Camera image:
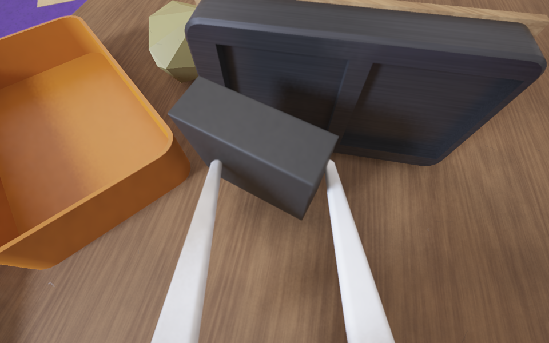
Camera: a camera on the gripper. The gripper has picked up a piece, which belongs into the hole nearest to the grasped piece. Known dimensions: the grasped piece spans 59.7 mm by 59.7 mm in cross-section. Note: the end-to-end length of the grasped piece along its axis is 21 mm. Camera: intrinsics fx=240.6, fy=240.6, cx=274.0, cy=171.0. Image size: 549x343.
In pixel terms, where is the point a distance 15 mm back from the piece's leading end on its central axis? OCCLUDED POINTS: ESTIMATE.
[253, 167]
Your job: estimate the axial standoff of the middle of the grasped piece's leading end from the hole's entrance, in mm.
29.8
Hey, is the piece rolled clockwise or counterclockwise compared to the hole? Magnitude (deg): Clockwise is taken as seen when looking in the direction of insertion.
0 degrees
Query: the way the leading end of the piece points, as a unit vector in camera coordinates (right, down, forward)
[0.48, -0.82, 0.31]
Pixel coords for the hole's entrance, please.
[279, 102]
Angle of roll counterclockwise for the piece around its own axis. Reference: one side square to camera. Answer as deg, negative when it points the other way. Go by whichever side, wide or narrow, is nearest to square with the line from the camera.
18
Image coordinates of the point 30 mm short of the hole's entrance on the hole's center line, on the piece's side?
[269, 145]
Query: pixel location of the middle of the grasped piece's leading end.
[269, 142]
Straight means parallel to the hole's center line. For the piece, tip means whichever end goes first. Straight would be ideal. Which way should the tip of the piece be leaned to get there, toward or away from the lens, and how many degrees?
Away from the lens, 10°
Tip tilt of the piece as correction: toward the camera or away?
As correction, the tip should be tilted 10° away from the camera.
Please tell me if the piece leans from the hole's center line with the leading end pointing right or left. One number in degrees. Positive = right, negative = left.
17
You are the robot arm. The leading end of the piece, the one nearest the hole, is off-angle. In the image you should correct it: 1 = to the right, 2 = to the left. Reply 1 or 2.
2
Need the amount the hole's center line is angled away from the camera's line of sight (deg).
46
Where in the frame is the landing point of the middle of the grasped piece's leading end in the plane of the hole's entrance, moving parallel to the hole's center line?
[279, 98]
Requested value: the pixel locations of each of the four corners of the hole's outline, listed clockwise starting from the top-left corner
[215, 43], [350, 60], [324, 142], [234, 128]
